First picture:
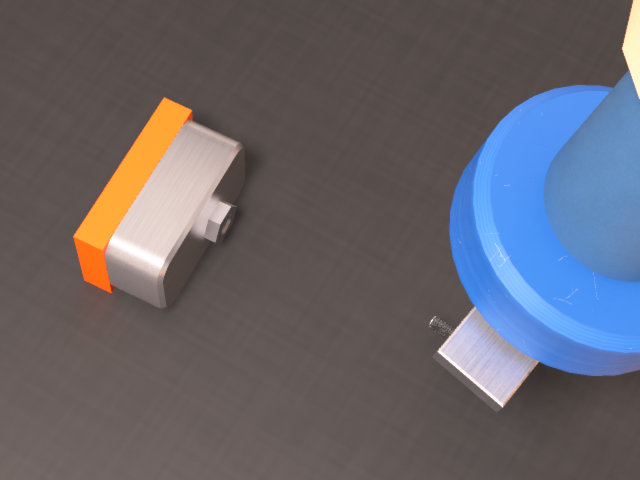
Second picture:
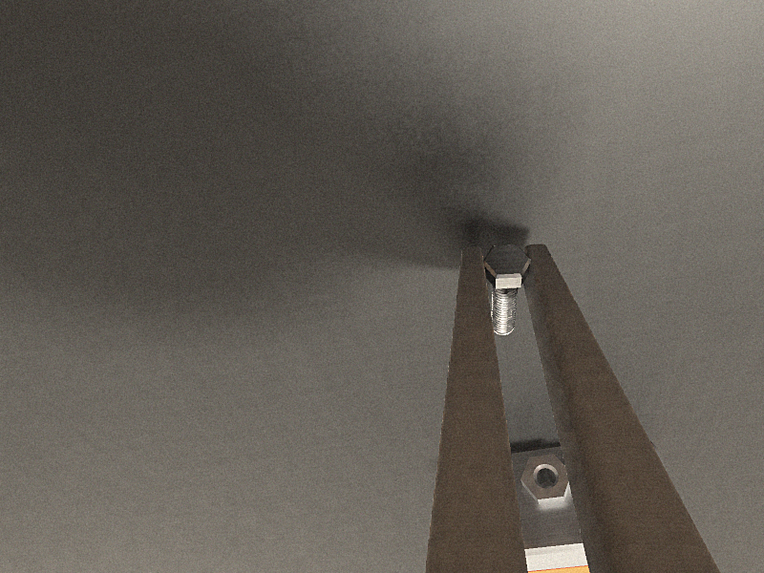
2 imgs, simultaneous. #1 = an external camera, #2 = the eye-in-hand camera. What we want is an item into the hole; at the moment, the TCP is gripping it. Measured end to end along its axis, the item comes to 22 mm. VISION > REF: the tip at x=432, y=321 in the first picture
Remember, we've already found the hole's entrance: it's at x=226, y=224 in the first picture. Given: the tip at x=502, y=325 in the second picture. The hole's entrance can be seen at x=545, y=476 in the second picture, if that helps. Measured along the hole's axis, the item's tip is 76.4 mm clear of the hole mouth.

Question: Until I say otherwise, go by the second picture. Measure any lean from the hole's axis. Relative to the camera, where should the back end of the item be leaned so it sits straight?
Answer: Away from the camera
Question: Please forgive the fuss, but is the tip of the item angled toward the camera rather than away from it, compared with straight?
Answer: No
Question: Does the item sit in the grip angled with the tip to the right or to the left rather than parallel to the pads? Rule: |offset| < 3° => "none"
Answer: none
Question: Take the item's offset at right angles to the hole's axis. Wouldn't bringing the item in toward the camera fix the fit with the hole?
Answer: Yes
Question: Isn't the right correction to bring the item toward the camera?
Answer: Yes
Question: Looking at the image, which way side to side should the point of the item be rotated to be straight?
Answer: Right
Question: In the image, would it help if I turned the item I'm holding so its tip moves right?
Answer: Yes
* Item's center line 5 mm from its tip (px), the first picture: x=444, y=329
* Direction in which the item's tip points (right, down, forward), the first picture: [-0.81, -0.52, 0.28]
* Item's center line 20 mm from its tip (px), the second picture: x=506, y=265
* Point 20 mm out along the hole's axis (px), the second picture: x=540, y=450
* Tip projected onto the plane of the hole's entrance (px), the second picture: x=535, y=461
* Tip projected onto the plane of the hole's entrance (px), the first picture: x=229, y=226
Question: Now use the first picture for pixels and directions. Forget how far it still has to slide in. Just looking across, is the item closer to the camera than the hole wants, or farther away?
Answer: farther away
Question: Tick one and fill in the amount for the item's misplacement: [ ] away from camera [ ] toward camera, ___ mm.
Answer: Away from camera, 5 mm
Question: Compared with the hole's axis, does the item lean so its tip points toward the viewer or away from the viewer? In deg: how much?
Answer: Away, 6°
